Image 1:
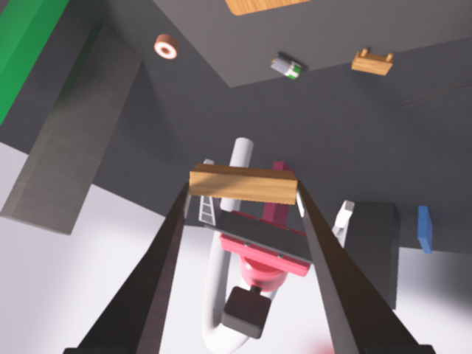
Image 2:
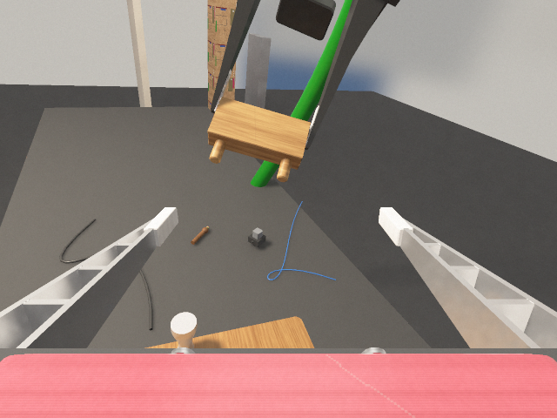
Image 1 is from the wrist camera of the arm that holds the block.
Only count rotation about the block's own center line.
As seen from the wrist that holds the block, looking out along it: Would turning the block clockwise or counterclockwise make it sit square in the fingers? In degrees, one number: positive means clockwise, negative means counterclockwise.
-5.8
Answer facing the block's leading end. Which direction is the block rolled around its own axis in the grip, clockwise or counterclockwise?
Counterclockwise
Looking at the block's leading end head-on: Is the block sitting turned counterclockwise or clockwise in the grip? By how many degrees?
Counterclockwise, 5.8 degrees
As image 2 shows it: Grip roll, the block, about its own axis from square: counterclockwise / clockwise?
Counterclockwise
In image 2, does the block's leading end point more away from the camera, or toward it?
Toward
